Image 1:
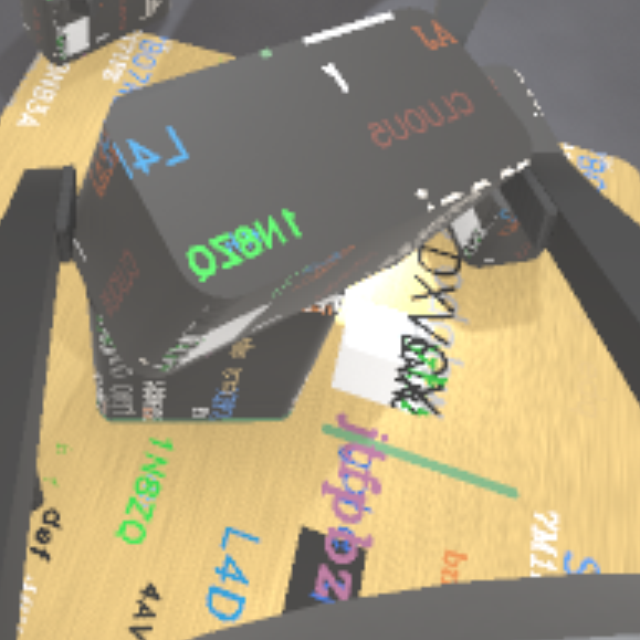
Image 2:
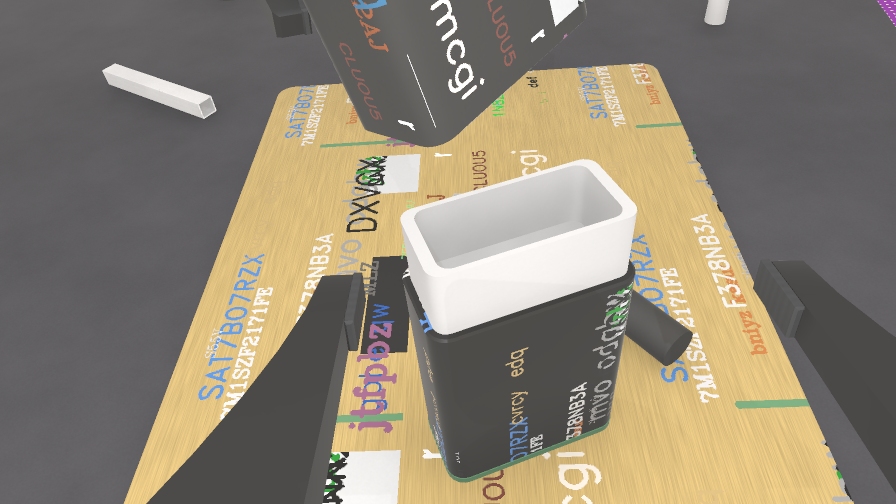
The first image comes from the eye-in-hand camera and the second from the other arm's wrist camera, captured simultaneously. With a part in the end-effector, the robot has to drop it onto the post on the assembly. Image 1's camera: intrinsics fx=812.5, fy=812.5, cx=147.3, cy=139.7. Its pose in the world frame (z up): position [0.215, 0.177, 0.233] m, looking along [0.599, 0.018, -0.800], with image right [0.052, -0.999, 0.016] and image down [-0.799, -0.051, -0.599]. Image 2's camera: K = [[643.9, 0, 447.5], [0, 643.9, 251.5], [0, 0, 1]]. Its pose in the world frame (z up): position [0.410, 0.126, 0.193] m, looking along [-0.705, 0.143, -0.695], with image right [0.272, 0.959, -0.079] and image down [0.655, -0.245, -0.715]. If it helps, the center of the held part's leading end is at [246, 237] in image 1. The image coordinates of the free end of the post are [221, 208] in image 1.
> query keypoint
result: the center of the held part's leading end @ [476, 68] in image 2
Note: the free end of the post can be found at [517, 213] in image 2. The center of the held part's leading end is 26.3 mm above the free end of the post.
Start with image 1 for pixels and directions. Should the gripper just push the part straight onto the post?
Not yet. Tilt the part's tail end 13° to the left and 3° away from the viewer, pivoting on its bottom. Turn it 27° clockwise, as seen from its tail end. Shift the part 5 mm to the left and 21 mm away from the viewer. Then guide it straight on.

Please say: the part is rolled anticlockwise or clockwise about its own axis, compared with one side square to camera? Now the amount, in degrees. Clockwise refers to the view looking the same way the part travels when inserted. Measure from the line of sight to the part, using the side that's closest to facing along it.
24° clockwise

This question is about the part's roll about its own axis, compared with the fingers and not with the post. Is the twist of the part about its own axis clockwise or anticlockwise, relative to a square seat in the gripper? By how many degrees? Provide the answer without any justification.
26° anticlockwise
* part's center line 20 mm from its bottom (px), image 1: [294, 179]
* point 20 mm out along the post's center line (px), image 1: [231, 150]
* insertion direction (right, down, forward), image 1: [-0.02, 0.60, 0.80]
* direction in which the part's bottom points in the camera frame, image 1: [-0.23, 0.50, 0.83]
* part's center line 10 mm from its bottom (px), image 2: [463, 28]
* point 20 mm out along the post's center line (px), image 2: [516, 141]
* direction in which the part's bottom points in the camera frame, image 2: [0.31, 0.70, 0.65]
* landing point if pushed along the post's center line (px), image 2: [481, 162]
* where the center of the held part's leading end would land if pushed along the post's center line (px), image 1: [230, 308]
